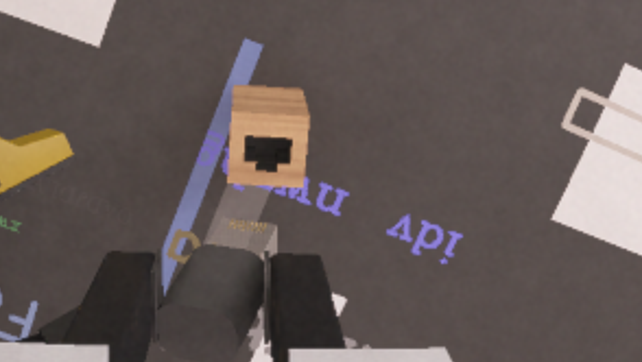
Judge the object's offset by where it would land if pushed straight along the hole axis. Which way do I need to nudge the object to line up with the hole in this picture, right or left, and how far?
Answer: Right, 5 mm
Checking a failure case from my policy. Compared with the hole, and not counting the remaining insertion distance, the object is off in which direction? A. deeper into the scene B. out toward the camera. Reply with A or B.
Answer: A
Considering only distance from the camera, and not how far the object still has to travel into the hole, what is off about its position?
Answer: It is too far from the camera
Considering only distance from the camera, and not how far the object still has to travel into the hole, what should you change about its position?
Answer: Move it closer to the camera
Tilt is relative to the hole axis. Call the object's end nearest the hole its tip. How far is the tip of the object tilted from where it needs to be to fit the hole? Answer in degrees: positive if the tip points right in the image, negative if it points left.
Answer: +17°
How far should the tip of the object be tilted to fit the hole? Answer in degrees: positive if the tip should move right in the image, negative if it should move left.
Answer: -17°
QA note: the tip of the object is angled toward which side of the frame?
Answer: Right
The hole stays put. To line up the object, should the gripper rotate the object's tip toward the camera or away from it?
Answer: Rotate the tip 9° away from the camera.
